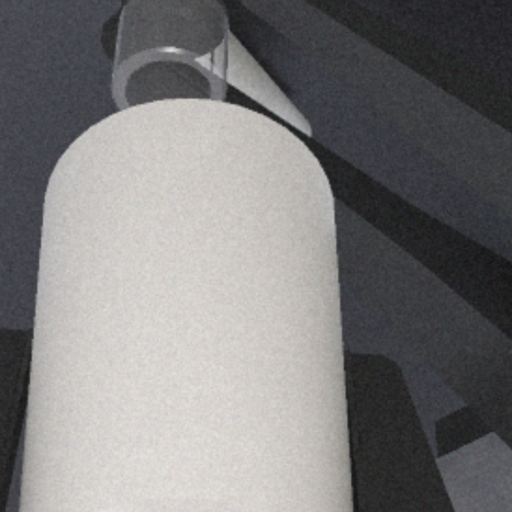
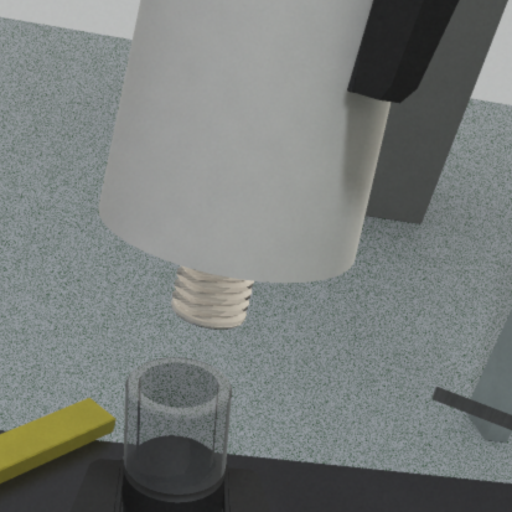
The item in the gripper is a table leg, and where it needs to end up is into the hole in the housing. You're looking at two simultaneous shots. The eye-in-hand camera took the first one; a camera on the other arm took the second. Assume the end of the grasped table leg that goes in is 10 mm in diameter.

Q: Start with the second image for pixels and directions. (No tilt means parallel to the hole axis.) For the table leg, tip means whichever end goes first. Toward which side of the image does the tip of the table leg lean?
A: Left
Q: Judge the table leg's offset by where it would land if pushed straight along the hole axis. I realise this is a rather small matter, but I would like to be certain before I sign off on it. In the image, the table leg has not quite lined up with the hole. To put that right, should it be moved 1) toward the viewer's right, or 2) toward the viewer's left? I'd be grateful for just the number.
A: 2
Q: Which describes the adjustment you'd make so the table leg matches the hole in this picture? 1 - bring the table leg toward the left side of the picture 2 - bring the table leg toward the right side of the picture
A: 1
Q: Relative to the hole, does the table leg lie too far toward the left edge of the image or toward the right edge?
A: It lies too far toward the right edge.
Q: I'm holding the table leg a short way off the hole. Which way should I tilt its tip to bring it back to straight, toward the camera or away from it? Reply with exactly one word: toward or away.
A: away
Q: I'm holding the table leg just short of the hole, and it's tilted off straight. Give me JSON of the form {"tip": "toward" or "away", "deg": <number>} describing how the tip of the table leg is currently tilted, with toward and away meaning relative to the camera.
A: {"tip": "toward", "deg": 4}
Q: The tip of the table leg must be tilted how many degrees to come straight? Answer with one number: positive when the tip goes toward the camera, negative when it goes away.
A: -4°
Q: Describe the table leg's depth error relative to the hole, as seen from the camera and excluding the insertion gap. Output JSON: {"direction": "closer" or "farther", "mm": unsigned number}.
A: {"direction": "closer", "mm": 1.2}
